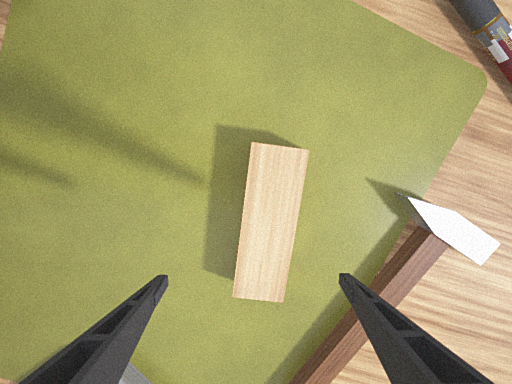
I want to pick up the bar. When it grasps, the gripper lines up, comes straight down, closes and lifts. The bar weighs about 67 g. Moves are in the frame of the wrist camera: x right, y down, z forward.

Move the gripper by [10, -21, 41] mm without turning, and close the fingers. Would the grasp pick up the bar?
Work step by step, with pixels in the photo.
Open fingertips: [202, 229] and [333, 228]
Their height above the table: 29 mm
Way in: clear.
Between the pads: nothing. They close 6 mm short of it.
Answer: No.
